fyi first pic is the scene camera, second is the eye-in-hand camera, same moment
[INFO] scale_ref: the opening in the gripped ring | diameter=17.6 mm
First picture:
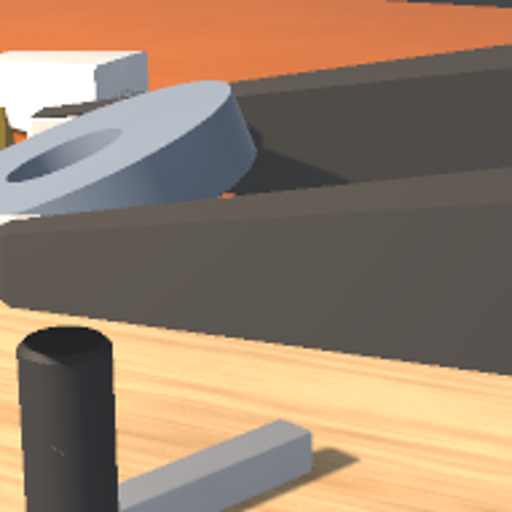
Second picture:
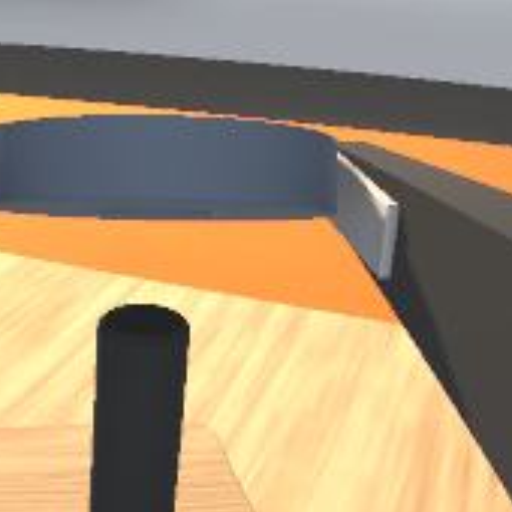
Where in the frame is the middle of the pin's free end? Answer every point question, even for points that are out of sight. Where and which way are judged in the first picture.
(64,340)

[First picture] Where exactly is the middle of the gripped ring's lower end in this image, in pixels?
(92,218)

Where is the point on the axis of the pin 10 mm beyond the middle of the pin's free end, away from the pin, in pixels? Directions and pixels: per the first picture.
(61,274)

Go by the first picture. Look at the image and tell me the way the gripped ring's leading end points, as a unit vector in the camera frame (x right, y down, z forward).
[0.37, 0.87, 0.32]

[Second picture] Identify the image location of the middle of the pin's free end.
(144,319)

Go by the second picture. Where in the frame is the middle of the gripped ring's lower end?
(155,212)

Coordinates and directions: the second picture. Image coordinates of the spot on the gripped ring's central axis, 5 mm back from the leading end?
(156,176)

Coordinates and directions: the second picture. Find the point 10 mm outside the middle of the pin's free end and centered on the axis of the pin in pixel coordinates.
(147,256)

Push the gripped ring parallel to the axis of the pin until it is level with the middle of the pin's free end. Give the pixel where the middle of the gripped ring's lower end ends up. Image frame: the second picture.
(149,332)

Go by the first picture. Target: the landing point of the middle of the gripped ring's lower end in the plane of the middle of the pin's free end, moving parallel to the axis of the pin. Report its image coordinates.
(96,339)

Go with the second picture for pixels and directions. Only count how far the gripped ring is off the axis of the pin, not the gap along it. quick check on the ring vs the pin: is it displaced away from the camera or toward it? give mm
toward the camera, 4.6 mm

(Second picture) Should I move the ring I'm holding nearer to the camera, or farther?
I should move it farther.

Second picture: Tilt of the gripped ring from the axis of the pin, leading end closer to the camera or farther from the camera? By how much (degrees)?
21° closer

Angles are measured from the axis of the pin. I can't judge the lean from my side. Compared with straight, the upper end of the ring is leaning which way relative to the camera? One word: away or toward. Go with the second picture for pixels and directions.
away

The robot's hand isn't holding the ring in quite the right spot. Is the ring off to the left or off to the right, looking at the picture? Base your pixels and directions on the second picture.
It's off to the right.
